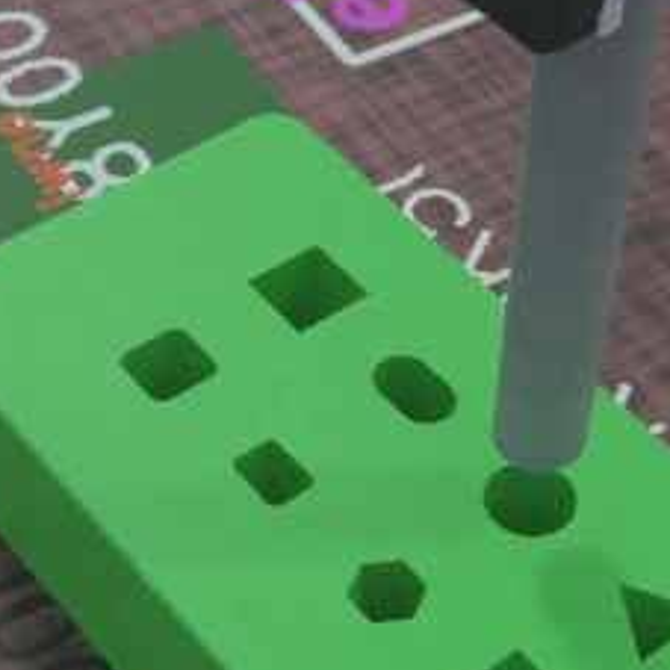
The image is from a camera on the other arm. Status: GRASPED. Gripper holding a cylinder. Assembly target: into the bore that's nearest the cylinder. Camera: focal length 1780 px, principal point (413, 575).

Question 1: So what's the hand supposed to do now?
It's lined up and straight, so push it straight in.

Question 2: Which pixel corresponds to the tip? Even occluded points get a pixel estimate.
(538, 437)

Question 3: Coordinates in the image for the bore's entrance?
(530, 498)

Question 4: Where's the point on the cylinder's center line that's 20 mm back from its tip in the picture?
(563, 268)

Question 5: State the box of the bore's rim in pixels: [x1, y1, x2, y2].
[483, 462, 576, 536]

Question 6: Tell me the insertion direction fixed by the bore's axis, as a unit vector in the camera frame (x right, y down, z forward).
[-0.03, 0.58, 0.82]

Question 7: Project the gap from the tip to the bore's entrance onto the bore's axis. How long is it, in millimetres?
8.5 mm

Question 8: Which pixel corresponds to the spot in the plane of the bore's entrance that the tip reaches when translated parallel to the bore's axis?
(530, 498)

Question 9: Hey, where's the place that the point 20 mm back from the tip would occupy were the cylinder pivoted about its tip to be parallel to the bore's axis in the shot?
(562, 268)
